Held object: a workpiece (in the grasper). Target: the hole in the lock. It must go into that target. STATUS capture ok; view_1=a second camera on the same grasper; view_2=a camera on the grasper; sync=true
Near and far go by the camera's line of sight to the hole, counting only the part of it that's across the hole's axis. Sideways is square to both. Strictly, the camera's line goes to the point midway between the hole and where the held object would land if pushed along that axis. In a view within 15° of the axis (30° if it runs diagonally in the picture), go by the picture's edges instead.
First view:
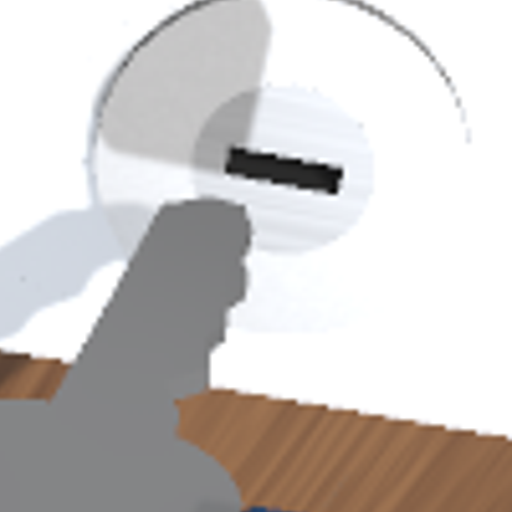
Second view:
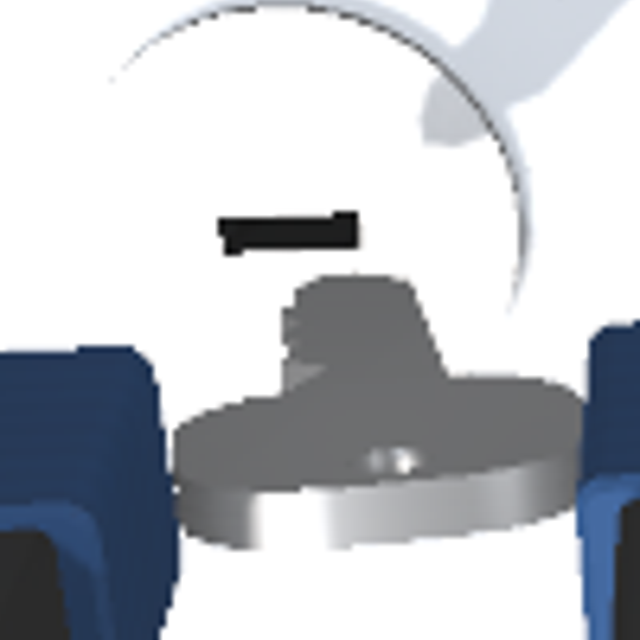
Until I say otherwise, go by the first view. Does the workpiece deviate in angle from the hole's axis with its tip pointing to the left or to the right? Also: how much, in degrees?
Right, 11°
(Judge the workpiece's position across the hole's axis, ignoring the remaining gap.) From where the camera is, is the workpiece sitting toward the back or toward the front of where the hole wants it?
front
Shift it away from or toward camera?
Away
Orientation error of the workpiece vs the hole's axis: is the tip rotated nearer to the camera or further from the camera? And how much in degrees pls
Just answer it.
Nearer, 4°
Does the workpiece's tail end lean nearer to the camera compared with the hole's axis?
No
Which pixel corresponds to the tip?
[225, 212]
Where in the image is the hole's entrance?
[284, 170]
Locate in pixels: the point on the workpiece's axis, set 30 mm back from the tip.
[115, 427]
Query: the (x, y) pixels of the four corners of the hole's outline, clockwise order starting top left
[229, 145], [343, 167], [338, 195], [224, 174]
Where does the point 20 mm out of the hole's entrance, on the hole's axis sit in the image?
[275, 288]
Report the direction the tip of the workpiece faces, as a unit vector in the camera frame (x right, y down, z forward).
[0.15, -0.57, 0.81]
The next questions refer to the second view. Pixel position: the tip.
[337, 290]
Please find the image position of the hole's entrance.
[290, 233]
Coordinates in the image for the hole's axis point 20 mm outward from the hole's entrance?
[246, 326]
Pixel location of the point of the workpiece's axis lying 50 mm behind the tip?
[398, 504]
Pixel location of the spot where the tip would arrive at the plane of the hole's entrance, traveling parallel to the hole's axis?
[356, 241]
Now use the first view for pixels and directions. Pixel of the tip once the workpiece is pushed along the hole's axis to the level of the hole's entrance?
[232, 151]
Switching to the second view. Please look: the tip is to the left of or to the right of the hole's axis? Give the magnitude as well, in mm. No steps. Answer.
Right, 4.1 mm
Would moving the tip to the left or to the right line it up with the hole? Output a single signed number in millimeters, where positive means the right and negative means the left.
-4.1
